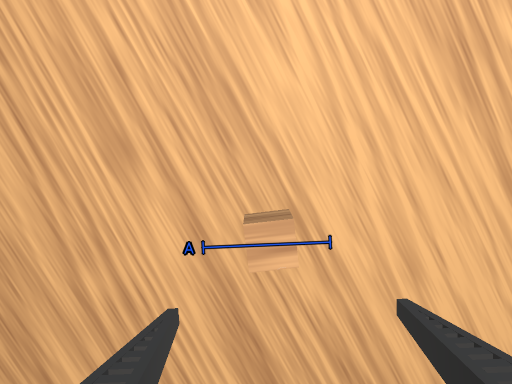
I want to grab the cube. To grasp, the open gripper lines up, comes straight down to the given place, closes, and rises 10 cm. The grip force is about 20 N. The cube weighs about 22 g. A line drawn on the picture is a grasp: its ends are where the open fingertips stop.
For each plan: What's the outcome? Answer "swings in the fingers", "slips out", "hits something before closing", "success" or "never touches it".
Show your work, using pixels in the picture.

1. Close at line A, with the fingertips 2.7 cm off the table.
Open fingertips: (203, 247) and (330, 242)
Way in: clear.
The fingers overlap it by 0.6 cm from their tips.
Width at the pads: 3.3 cm
Once gripped, the pads press on it head-on.
Weight: about 22 g
Center of mass: (270, 239), 0.1 cm horizontally from the middle of where it's gripped
The pads can hold that.
Answer: success
